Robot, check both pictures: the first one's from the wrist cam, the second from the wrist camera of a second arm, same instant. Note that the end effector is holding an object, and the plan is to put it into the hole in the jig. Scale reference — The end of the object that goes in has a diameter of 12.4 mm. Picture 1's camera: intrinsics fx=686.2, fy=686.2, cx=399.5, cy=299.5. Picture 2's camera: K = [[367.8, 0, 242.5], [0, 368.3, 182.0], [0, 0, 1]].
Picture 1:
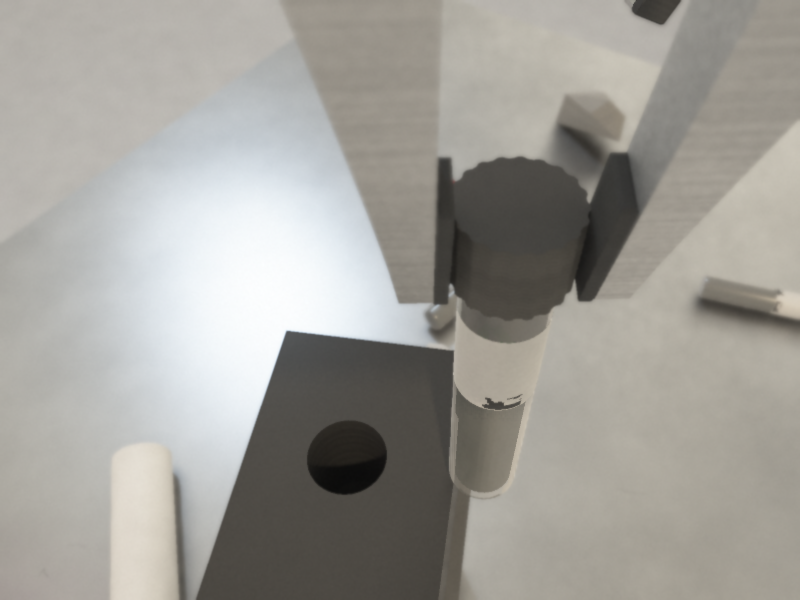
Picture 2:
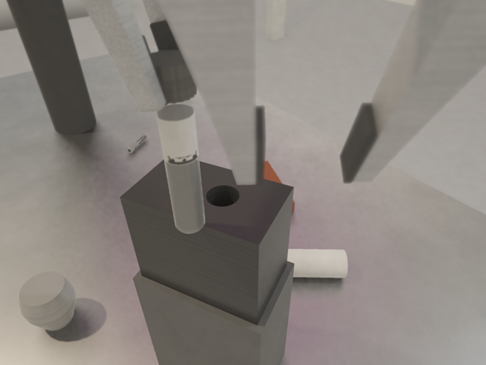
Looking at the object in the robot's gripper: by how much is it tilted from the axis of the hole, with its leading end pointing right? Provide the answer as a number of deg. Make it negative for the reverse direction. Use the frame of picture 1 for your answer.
0
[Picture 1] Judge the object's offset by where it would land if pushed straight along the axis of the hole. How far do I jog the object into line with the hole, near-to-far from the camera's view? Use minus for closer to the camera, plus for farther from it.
+6.1 mm
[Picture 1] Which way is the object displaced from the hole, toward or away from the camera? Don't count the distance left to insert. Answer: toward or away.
toward
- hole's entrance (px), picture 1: (346, 456)
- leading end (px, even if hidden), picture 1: (481, 469)
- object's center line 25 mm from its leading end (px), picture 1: (490, 403)
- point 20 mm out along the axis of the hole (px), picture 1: (336, 406)
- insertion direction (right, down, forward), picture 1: [0.03, 0.62, 0.79]
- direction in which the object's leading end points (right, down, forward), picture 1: [0.03, 0.62, 0.79]
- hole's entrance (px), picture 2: (222, 195)
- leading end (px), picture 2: (190, 223)
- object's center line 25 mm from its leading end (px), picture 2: (183, 175)
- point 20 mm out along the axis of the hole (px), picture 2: (220, 160)
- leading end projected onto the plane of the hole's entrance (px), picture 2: (191, 231)
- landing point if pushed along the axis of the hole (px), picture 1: (480, 479)
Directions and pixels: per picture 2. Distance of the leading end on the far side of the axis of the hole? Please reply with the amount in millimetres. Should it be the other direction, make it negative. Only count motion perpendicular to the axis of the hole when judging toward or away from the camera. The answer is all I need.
-21.6
